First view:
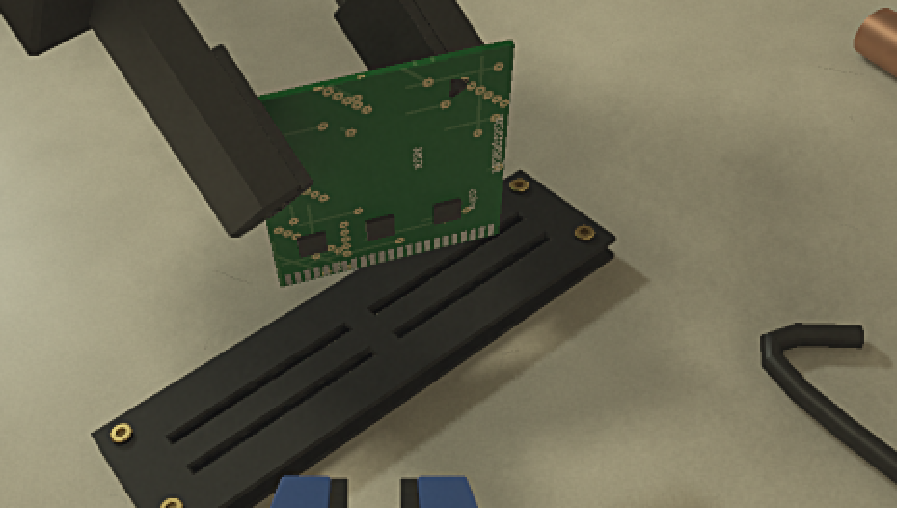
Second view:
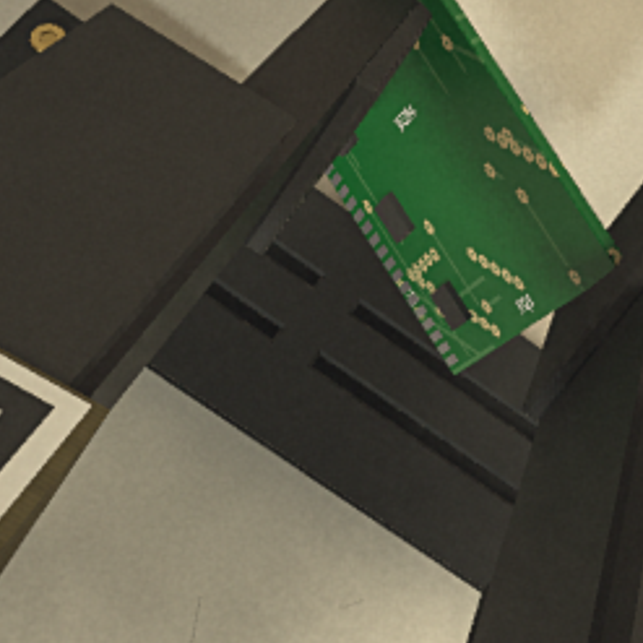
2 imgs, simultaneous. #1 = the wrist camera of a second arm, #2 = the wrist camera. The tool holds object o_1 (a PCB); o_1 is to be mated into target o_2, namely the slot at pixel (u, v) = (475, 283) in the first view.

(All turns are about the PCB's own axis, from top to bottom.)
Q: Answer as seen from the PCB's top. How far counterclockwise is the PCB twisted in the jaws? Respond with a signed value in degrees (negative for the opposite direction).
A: -26

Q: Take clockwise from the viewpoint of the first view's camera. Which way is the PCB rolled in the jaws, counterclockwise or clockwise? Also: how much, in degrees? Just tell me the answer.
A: 26° clockwise
